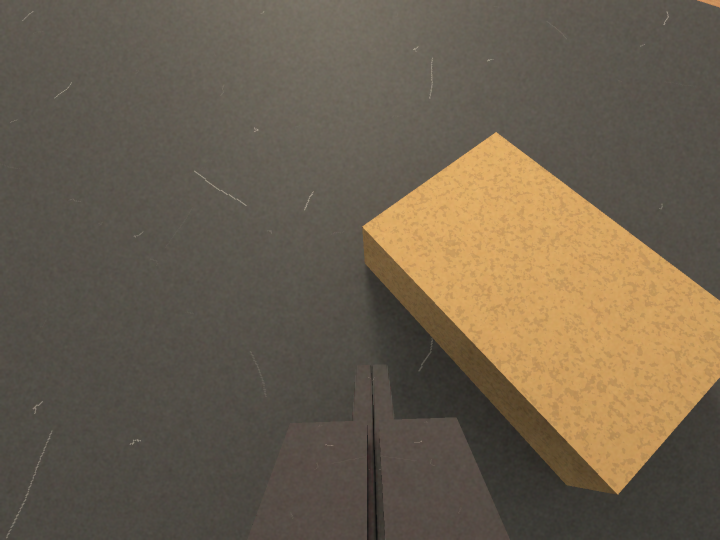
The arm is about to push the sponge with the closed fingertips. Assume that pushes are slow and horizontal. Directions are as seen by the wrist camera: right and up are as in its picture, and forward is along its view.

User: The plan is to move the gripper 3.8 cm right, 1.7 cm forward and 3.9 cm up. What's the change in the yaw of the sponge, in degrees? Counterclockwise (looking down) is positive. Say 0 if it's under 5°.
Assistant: -30

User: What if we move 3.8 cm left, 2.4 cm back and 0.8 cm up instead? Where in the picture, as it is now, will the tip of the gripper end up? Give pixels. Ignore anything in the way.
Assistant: (210, 398)
